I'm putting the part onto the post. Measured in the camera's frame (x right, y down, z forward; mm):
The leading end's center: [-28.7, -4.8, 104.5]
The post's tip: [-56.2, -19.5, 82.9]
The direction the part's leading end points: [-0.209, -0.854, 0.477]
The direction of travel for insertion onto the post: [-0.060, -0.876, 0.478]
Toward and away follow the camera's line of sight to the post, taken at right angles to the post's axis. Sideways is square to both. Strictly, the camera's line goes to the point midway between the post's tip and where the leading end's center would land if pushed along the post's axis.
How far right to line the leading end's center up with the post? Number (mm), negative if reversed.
-36.2
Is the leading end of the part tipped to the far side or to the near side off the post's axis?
Far side
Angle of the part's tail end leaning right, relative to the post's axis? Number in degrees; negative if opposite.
7.4
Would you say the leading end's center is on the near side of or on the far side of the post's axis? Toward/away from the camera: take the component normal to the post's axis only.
Far side
